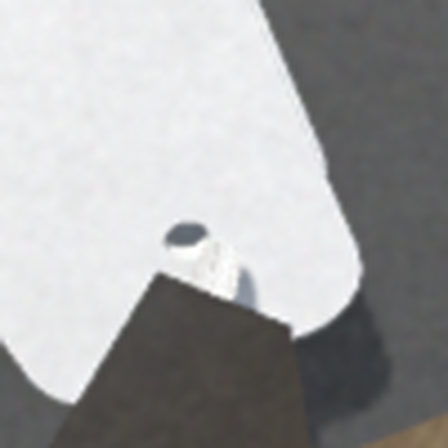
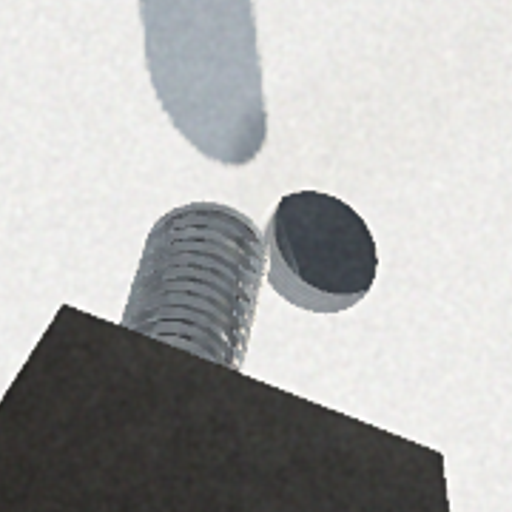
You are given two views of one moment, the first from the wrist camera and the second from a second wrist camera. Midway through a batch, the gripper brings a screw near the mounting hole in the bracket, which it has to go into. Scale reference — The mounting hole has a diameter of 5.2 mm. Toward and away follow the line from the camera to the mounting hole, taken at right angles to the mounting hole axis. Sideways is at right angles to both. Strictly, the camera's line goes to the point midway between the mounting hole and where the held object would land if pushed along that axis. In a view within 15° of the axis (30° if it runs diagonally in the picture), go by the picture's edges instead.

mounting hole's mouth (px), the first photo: (187, 240)
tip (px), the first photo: (220, 258)
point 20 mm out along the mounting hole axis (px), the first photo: (210, 365)
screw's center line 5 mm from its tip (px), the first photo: (214, 283)
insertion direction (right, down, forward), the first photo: [-0.25, -0.51, 0.83]
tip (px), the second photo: (208, 252)
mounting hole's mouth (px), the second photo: (316, 252)
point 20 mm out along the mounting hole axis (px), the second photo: (92, 476)
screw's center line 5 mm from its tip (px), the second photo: (188, 322)
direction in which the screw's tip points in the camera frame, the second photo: [0.00, -0.39, 0.92]
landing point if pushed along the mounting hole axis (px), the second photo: (239, 224)
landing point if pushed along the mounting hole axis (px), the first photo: (217, 242)
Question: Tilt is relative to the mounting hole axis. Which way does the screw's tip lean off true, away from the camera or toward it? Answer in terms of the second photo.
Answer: Away
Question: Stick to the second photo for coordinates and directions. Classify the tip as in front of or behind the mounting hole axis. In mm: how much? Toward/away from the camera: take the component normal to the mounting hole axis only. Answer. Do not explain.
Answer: behind, 1.7 mm
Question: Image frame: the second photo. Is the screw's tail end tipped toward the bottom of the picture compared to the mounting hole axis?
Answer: yes
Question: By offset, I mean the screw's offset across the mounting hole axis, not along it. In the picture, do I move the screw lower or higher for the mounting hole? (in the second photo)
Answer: Move it lower in the picture.
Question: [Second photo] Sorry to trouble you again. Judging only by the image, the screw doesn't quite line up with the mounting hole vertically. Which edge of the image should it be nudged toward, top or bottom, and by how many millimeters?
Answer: Bottom, 2.9 mm
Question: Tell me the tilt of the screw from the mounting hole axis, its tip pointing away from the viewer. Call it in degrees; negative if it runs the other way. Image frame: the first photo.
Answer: 9
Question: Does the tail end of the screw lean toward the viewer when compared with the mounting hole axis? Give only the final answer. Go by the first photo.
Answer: yes
